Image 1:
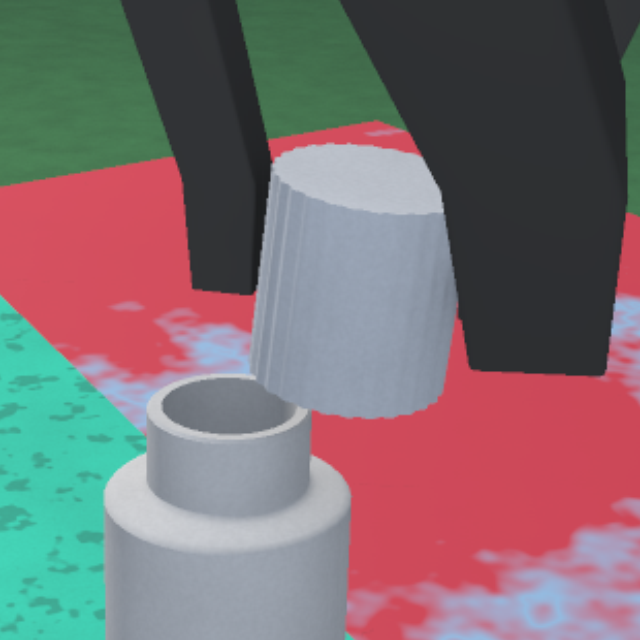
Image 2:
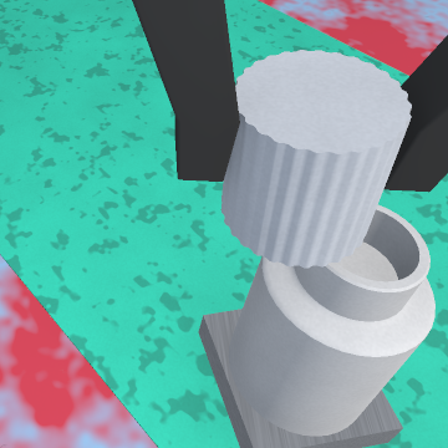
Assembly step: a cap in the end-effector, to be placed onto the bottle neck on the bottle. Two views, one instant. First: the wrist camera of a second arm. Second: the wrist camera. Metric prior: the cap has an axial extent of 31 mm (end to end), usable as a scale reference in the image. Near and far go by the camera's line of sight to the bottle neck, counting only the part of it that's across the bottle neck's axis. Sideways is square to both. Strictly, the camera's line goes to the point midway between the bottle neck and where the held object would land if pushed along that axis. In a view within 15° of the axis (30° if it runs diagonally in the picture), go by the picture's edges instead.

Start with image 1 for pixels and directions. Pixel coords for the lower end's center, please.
(346, 373)
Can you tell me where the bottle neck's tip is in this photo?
(229, 405)
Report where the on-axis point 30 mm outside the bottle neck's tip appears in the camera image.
(232, 220)
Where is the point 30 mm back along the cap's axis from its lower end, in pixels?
(373, 185)
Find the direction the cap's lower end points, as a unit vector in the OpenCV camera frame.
[-0.13, 0.92, 0.38]
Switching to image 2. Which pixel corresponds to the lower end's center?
(291, 210)
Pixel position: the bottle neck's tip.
(367, 241)
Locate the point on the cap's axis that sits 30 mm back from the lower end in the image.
(317, 101)
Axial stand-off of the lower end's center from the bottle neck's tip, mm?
8.0 mm
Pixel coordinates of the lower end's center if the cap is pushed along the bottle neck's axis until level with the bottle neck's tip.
(282, 233)
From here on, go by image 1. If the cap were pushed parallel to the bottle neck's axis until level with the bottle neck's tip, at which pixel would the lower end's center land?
(344, 421)
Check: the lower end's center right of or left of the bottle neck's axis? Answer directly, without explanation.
right
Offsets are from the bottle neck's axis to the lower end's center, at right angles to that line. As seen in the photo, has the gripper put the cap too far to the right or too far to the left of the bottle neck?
It has put it too far to the right.
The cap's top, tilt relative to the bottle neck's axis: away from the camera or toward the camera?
toward
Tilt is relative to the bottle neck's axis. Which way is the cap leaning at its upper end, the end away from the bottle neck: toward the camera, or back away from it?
Toward the camera
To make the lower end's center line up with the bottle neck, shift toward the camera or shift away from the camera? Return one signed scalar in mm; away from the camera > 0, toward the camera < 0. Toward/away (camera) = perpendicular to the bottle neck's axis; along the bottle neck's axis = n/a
4.9
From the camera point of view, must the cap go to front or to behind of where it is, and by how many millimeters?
To behind, 4.9 mm
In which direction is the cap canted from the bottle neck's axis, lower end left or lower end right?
left
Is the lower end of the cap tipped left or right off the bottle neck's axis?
left
